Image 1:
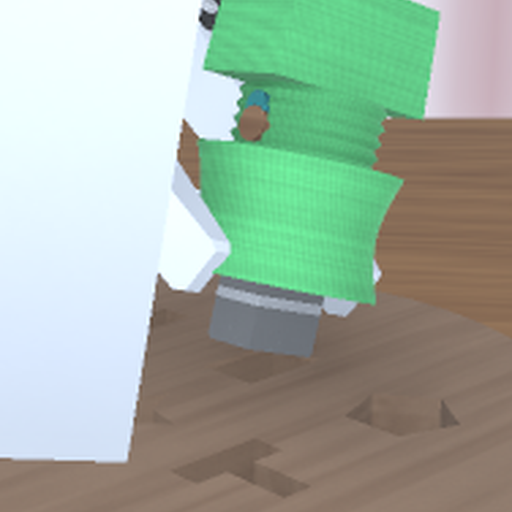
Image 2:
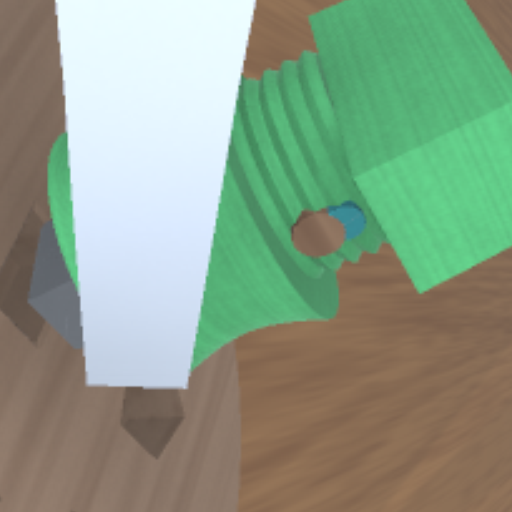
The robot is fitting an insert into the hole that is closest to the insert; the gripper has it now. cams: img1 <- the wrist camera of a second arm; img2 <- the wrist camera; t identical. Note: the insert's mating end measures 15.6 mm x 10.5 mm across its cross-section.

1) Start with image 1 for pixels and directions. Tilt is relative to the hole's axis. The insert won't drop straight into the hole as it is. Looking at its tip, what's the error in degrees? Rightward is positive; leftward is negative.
-12°
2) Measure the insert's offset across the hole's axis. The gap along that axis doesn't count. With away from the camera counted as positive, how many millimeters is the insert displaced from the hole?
-2.0 mm
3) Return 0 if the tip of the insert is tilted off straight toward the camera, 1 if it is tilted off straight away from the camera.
0
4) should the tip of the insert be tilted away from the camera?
yes
